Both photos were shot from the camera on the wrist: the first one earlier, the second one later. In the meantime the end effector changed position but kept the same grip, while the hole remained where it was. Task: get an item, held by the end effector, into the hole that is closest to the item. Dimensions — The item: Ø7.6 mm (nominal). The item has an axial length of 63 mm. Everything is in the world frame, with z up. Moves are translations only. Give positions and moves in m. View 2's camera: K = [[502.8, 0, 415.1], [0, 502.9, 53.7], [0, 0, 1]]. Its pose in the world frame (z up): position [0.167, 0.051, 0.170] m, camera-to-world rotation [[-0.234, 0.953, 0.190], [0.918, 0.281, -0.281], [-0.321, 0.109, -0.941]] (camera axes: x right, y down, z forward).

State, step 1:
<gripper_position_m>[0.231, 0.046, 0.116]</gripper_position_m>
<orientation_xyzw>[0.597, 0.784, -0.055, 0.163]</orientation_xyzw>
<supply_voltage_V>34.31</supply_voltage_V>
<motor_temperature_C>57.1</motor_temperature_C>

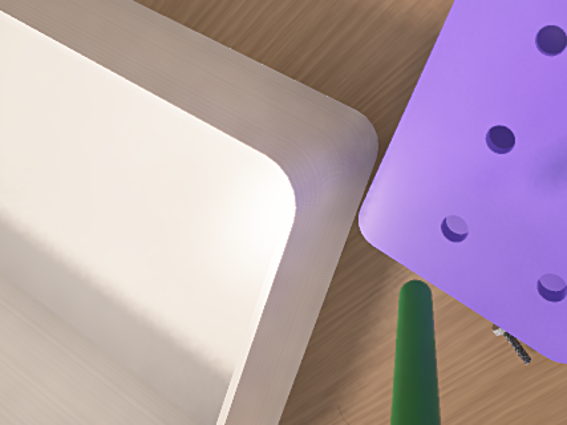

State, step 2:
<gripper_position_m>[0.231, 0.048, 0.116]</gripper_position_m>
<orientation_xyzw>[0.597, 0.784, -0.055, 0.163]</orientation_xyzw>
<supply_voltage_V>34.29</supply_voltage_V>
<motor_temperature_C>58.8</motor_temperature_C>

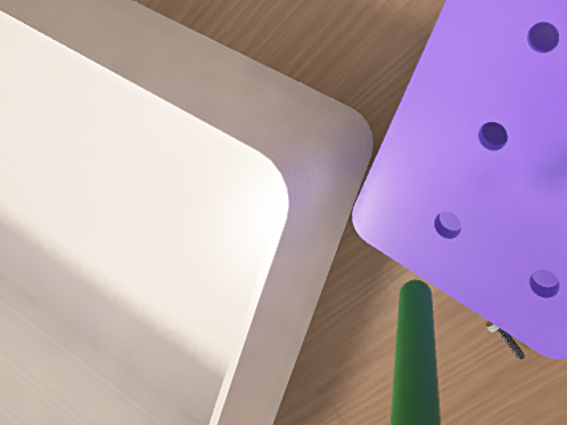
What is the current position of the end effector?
[0.231, 0.048, 0.116]
